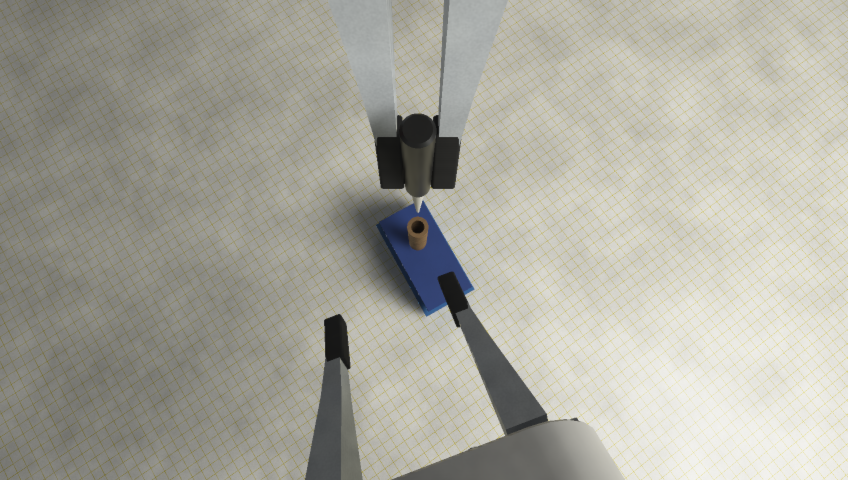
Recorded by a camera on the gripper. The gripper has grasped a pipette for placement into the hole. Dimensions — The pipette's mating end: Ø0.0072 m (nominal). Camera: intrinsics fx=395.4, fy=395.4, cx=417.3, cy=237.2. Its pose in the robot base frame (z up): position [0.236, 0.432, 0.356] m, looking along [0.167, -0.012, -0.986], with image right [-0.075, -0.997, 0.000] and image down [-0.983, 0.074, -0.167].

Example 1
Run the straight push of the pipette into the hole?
Yes. It's lined up and straight, so slide it straight in.

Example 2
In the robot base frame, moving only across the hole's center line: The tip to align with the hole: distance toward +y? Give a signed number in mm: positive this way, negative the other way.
0.0

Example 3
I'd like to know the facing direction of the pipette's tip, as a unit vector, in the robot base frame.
[0.00, 0.00, -1.00]

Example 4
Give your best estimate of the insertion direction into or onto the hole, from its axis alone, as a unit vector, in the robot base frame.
[0.00, 0.00, -1.00]

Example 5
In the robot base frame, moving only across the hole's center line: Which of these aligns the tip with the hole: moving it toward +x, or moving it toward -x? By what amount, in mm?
0.0 mm

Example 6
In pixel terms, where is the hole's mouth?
[417, 227]

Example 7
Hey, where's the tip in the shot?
[417, 211]

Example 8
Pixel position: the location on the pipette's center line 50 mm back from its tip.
[417, 182]

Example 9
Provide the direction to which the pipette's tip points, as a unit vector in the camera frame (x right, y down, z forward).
[0.00, 0.17, 0.99]

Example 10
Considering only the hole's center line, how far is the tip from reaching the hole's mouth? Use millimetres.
Unclear when looking along the axis: roughly 29 to 55 mm. A look from the side would settle it.

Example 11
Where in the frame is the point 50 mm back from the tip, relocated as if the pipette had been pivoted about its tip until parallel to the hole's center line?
[417, 182]

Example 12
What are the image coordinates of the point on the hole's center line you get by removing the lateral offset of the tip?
[417, 211]
